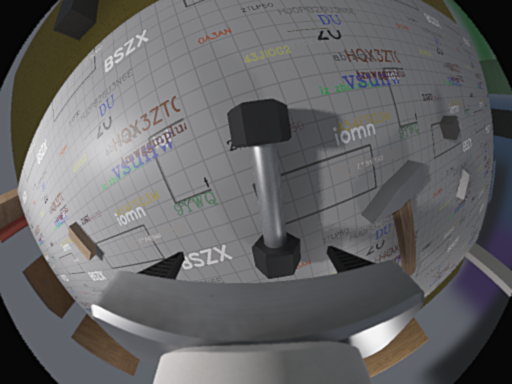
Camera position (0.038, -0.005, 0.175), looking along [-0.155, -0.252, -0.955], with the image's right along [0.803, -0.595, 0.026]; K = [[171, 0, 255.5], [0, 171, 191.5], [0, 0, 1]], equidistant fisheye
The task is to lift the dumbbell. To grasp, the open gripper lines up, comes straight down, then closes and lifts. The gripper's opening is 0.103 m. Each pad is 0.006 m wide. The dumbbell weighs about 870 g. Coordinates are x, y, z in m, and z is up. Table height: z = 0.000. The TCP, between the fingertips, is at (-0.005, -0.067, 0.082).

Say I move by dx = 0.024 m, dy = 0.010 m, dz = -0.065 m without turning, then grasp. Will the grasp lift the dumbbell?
Yes.

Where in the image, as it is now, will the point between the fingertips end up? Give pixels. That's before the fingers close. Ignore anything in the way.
(267, 195)

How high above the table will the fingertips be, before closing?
0.017 m
